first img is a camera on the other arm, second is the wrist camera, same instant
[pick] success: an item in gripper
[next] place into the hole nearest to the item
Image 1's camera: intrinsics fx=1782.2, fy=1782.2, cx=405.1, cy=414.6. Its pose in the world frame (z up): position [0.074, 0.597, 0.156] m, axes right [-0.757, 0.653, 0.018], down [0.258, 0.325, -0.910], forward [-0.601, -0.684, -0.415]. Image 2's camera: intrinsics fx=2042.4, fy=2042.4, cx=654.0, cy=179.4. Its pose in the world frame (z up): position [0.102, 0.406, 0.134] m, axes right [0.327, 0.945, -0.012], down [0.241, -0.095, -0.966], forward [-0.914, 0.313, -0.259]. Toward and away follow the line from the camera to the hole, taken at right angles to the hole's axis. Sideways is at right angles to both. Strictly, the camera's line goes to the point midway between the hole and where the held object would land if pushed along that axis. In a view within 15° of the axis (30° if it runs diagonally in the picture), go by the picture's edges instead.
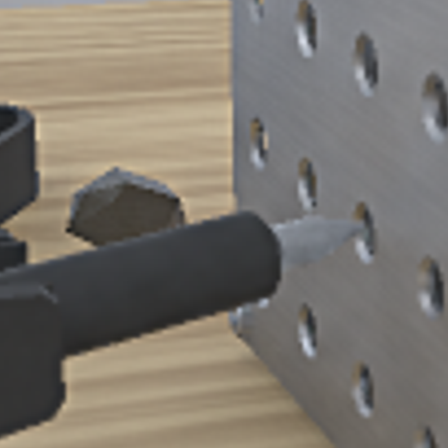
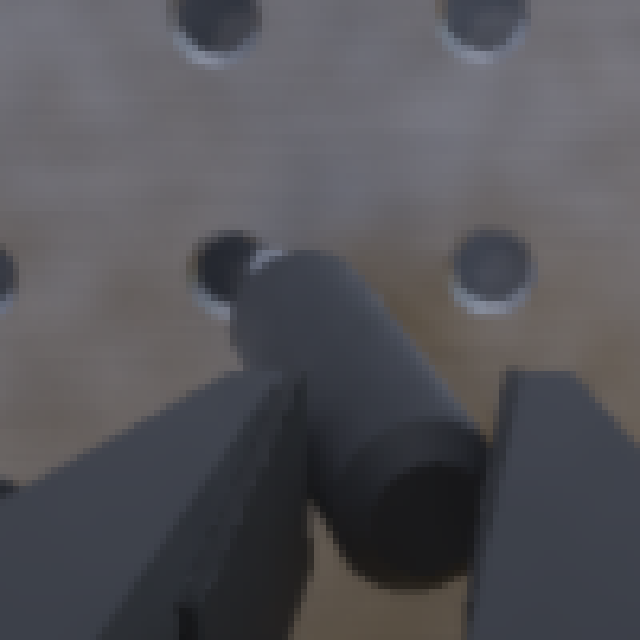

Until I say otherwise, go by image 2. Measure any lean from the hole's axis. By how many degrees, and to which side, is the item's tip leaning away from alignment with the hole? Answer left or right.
17 degrees, left
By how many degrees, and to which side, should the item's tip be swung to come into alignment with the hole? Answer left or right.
17 degrees, right
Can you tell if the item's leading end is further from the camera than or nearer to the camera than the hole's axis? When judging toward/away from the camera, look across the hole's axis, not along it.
nearer
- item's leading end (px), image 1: (363, 225)
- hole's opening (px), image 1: (364, 232)
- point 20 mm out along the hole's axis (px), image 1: (218, 249)
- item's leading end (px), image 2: (260, 255)
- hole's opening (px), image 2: (231, 274)
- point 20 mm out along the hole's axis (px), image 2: (182, 353)
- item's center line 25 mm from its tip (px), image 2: (320, 348)
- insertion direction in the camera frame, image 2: [-0.01, -0.26, 0.97]
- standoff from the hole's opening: 1.3 mm
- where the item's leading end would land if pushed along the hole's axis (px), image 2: (263, 251)
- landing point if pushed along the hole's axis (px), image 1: (372, 224)
